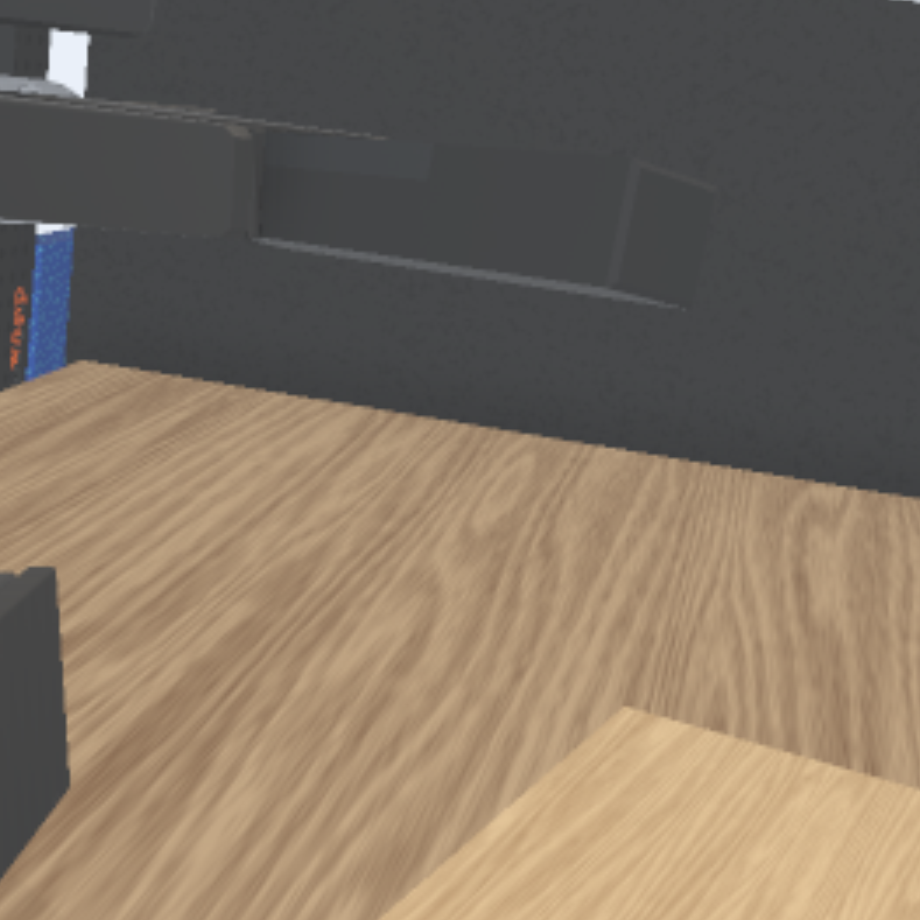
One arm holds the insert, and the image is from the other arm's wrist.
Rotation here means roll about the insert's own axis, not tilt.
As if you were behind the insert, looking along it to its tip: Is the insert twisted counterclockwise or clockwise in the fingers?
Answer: Counterclockwise
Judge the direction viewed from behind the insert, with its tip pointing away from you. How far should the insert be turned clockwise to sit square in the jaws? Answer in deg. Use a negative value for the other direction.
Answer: 10
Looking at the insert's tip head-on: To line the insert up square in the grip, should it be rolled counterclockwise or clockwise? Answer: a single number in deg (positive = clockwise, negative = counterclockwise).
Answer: -10
